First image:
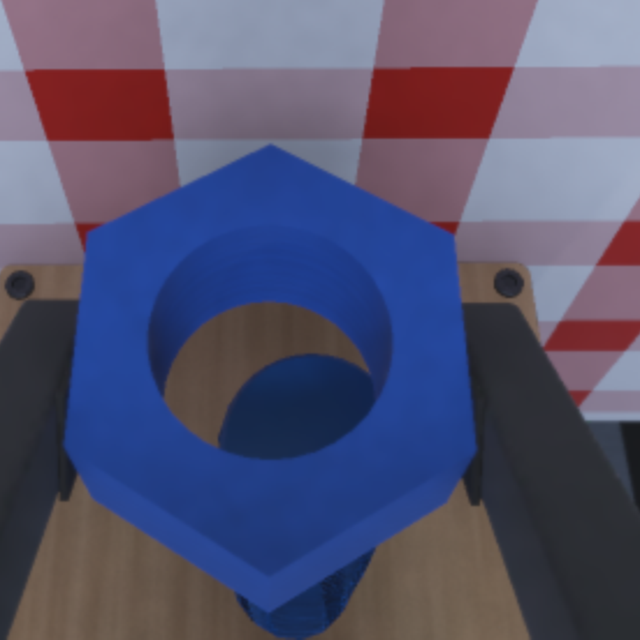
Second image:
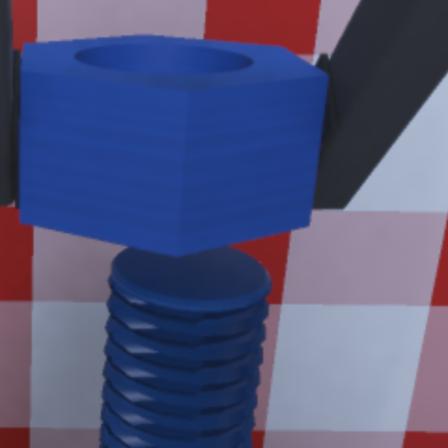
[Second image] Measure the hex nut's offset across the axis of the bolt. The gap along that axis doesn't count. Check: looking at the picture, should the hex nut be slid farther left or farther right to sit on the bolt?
Farther right

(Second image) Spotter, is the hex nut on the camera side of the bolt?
No

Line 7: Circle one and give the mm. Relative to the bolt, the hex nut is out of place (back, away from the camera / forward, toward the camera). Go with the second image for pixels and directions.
Back, away from the camera, 1.3 mm

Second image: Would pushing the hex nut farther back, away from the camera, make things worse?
Yes
